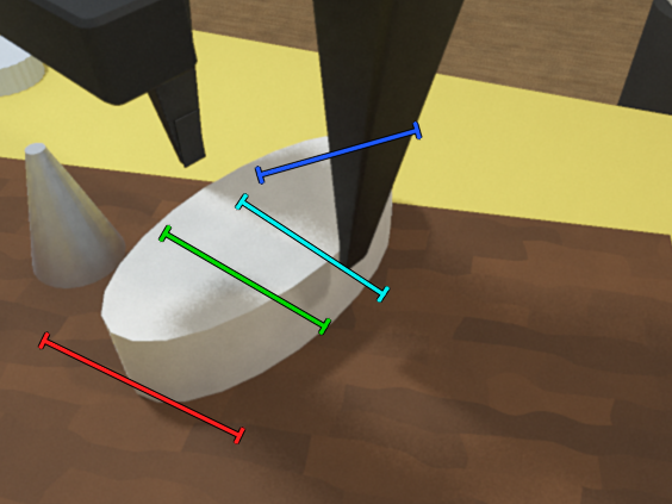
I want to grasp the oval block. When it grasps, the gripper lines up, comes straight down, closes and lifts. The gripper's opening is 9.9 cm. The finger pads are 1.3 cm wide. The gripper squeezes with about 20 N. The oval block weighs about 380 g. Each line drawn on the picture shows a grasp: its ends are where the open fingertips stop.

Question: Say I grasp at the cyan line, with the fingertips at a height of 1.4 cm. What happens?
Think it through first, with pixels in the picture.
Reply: Open fingertips: (241, 201) and (383, 294)
Way in: clear.
The fingers overlap it by 2.7 cm from their tips.
Width at the pads: 7.5 cm
Once gripped, the pads press on it head-on.
Weight: about 380 g
Center of mass: (268, 253), 2.2 cm horizontally from the middle of where it's gripped
The pads can hold that.
Answer: It's held firmly, and lifts cleanly.
